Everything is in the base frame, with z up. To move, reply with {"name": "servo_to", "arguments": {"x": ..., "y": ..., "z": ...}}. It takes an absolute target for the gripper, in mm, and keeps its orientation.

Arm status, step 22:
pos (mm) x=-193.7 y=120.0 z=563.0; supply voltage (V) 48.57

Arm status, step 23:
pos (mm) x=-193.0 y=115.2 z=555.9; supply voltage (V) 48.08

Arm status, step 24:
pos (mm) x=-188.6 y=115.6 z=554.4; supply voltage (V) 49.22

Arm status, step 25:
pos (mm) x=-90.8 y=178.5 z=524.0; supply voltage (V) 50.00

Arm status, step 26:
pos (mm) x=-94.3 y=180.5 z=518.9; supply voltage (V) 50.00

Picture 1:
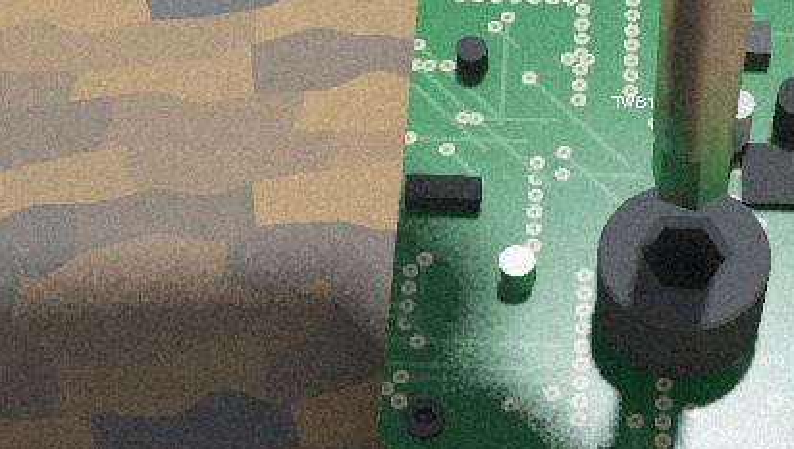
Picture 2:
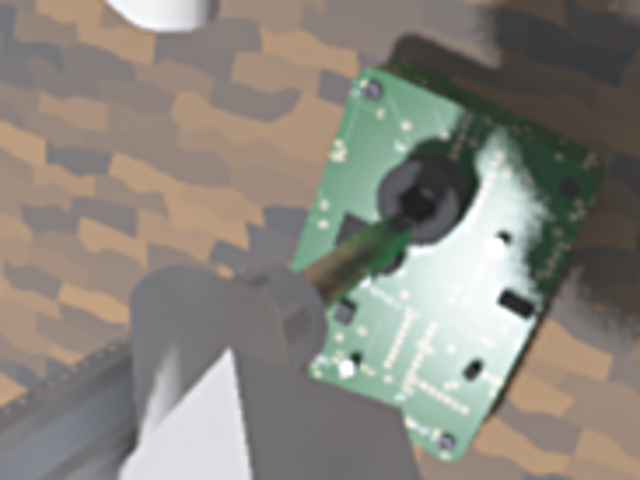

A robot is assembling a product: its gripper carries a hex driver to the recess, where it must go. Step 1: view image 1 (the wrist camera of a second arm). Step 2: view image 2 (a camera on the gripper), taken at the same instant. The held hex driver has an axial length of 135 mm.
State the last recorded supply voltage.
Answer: 50.00 V

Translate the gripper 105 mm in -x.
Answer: {"name": "servo_to", "arguments": {"x": -199.3, "y": 180.5, "z": 518.9}}
